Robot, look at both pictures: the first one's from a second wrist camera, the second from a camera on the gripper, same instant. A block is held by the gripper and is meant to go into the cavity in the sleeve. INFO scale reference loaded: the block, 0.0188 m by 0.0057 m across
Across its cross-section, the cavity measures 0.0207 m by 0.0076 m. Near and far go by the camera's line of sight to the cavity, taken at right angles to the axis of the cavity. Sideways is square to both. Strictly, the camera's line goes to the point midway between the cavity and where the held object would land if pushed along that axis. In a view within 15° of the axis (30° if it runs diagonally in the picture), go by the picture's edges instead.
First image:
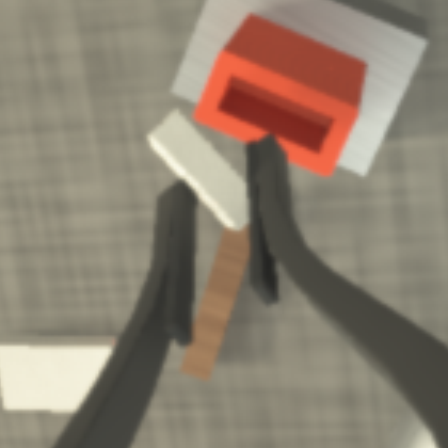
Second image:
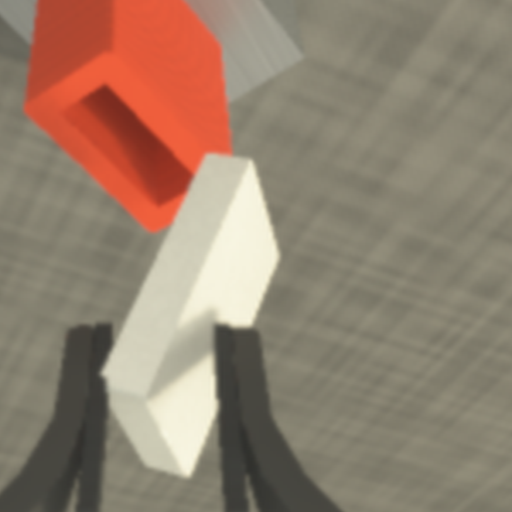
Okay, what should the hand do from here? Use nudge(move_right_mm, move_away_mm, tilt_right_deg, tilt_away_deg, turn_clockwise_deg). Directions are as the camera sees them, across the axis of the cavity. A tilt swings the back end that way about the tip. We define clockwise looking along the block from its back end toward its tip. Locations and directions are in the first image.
nudge(6.9, -11.9, -2, 27, -24)
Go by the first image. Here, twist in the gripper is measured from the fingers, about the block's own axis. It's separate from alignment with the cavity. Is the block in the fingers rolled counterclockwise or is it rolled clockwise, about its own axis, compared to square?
Counterclockwise
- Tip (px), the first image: [201, 175]
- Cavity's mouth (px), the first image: [275, 114]
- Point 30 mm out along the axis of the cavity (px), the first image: [249, 173]
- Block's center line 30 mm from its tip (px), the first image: [207, 169]
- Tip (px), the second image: [245, 205]
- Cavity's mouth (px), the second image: [133, 148]
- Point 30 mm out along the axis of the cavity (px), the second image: [132, 319]
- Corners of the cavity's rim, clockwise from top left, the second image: [59, 112], [105, 82], [202, 183], [157, 208]
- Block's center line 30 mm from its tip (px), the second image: [152, 416]
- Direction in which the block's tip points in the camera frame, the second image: [0.37, -0.79, 0.48]
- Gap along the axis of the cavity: 12.1 mm
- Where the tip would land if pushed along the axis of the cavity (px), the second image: [238, 143]
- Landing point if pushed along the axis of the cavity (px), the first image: [214, 151]
